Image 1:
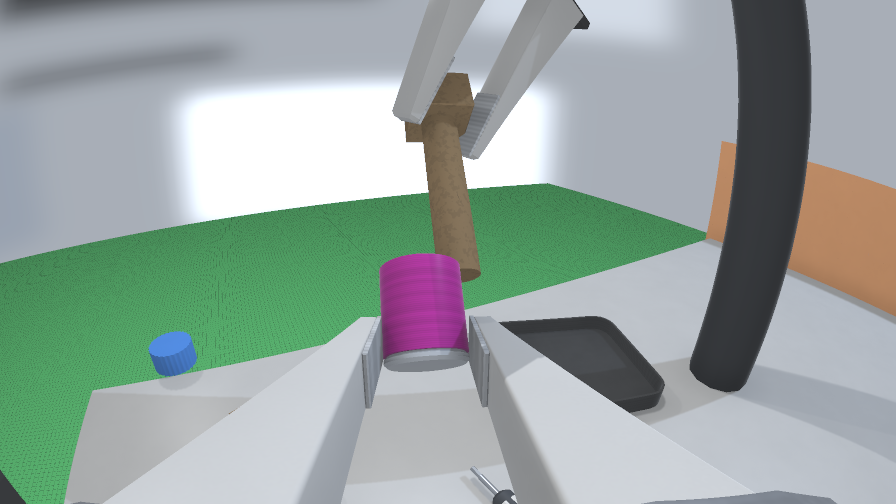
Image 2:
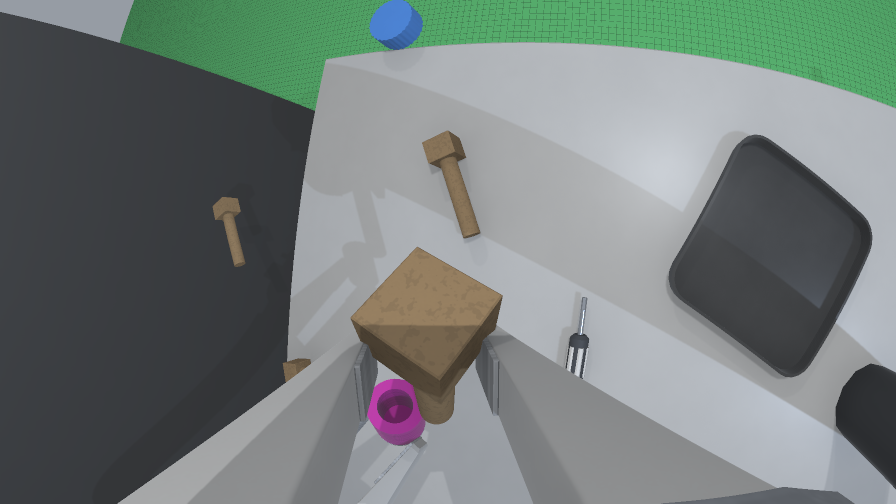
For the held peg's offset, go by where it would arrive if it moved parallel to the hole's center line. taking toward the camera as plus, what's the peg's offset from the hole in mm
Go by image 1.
-13.3 mm

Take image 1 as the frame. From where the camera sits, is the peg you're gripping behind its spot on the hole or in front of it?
Behind

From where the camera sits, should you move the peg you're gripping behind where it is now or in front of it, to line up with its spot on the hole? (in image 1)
In front

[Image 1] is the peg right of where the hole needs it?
yes

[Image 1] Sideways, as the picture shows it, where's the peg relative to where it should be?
Too far right
